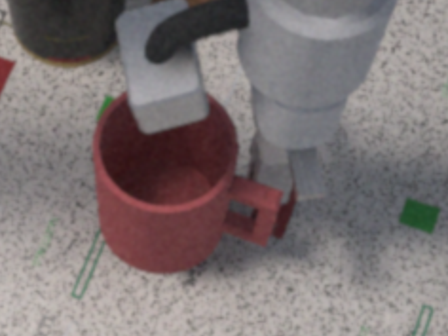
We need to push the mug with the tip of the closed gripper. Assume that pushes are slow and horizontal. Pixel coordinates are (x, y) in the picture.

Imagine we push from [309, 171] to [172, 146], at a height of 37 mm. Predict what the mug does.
It slides, and turns counterclockwise by about 35° (seen from above).
